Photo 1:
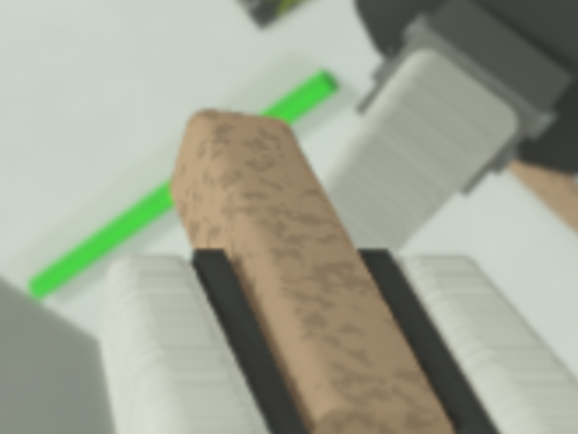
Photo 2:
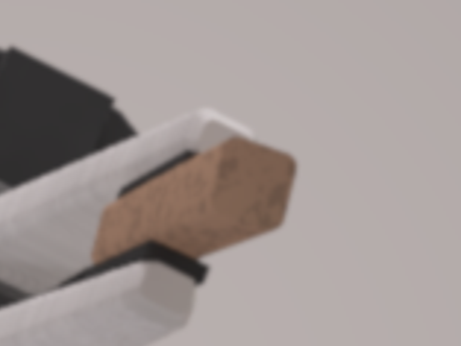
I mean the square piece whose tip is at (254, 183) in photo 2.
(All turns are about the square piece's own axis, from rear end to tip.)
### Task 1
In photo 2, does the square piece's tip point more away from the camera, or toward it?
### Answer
Toward
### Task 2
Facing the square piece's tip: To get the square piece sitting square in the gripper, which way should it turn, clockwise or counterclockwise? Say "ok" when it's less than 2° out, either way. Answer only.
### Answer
Clockwise
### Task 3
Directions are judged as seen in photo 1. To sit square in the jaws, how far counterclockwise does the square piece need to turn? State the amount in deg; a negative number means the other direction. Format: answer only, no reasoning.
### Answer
8
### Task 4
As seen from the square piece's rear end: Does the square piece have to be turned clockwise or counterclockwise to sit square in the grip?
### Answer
Counterclockwise
